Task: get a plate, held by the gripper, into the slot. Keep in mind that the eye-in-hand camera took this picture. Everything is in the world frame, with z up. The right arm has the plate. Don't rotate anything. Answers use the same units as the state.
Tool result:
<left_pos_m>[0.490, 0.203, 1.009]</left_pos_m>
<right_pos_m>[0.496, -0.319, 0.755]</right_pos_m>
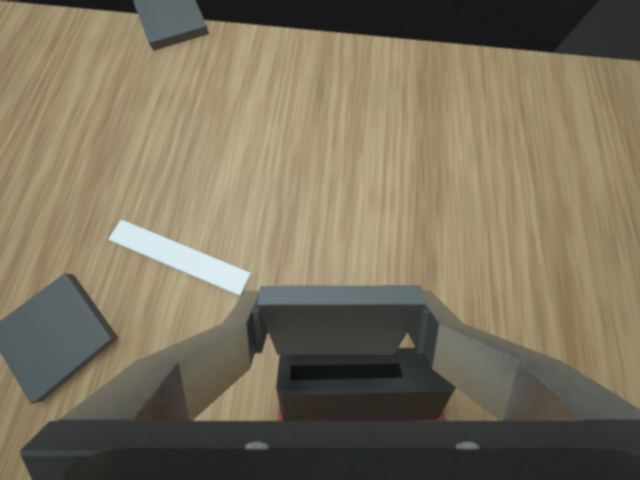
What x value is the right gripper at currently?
0.496
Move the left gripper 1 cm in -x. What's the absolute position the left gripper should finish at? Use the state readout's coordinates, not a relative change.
[0.480, 0.203, 1.009]
